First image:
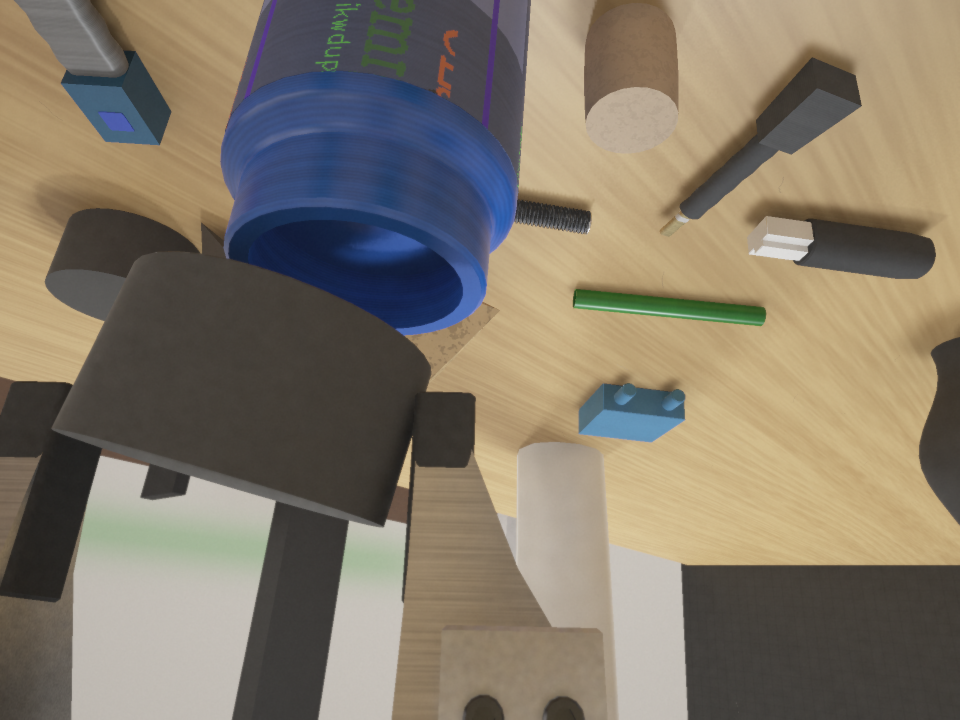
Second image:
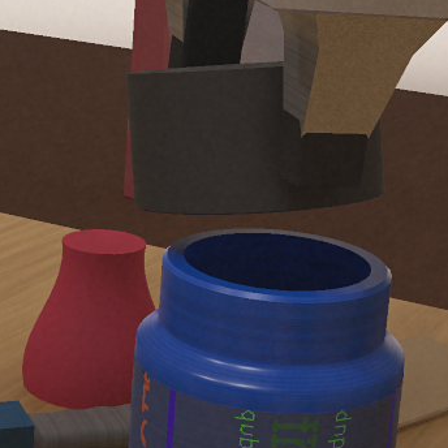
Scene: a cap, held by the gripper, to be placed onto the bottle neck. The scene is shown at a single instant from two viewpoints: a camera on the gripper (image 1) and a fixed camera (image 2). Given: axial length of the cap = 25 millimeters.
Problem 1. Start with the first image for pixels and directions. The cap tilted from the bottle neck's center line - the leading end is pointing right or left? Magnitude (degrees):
Right, 9°

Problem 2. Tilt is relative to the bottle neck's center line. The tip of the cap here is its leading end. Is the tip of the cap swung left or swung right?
It's swung right.

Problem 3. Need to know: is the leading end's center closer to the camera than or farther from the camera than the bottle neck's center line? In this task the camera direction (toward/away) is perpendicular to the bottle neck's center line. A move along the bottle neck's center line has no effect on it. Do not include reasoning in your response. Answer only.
Farther

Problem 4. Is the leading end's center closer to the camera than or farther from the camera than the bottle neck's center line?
Farther

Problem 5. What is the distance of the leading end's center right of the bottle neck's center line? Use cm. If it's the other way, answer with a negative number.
-0.92

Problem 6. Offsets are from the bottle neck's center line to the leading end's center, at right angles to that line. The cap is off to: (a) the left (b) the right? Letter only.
a

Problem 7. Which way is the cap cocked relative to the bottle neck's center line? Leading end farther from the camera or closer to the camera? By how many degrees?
Closer, 7°

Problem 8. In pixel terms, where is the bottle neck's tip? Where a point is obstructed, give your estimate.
(358, 282)

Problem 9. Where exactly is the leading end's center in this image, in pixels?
(289, 329)

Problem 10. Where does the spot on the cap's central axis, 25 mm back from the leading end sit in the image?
(230, 479)

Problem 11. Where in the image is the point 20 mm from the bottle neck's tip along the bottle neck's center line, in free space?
(338, 395)

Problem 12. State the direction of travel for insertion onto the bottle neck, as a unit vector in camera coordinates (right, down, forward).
[0.08, -0.92, 0.39]

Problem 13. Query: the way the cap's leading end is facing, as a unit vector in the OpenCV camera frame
[0.26, -0.91, 0.31]

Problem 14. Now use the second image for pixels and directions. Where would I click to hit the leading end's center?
(259, 197)

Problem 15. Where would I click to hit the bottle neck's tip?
(276, 260)

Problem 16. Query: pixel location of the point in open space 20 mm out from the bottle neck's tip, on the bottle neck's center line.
(285, 156)

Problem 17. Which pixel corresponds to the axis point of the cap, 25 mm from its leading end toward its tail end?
(251, 67)

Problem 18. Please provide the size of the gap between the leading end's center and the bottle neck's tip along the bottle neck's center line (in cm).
0.94 cm

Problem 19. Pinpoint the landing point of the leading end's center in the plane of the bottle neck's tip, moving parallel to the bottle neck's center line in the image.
(255, 244)

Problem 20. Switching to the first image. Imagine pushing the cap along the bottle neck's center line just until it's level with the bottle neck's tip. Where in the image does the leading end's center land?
(300, 279)
